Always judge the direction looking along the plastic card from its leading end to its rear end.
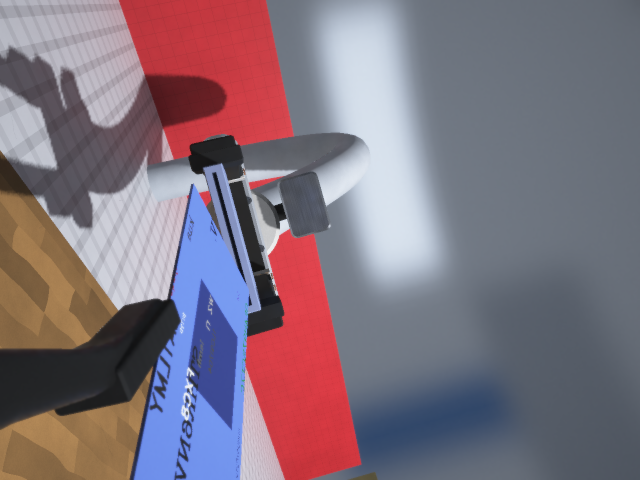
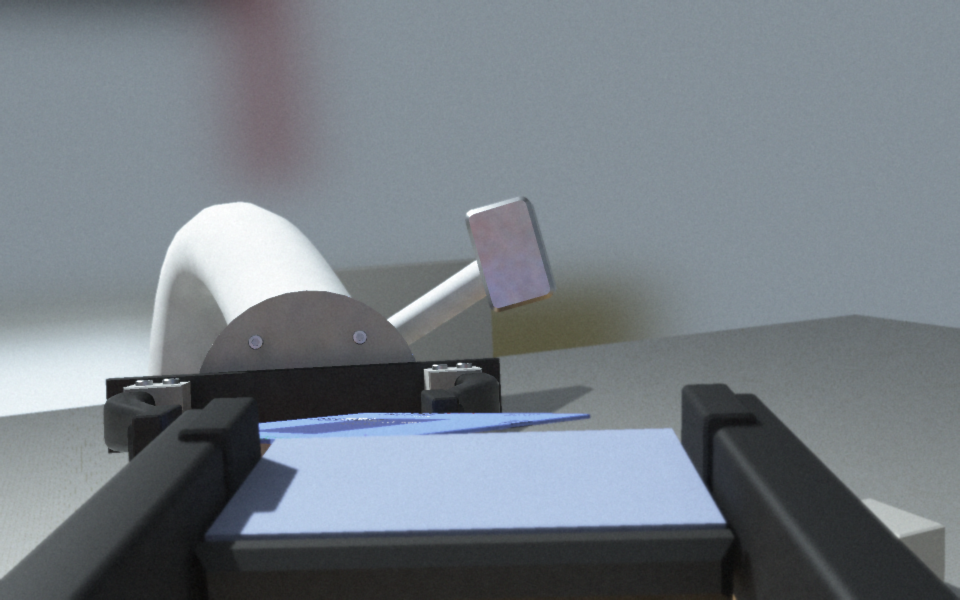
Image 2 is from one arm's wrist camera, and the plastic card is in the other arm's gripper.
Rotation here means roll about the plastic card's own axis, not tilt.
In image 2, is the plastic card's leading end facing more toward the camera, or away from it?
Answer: Toward

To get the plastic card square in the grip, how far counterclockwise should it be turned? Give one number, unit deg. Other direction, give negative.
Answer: -1
